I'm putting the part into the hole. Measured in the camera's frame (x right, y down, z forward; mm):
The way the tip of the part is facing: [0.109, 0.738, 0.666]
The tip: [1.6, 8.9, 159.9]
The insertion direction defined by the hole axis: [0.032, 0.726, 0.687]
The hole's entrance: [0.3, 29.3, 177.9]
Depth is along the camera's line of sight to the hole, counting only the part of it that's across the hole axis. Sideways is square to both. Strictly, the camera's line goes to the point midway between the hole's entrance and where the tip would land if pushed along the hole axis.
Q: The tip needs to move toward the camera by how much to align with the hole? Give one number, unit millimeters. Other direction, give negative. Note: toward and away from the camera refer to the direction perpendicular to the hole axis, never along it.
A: 0.8
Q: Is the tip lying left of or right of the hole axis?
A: Right
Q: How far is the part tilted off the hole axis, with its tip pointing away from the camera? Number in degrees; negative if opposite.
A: -1
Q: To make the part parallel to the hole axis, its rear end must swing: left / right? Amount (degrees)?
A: Right, 4°
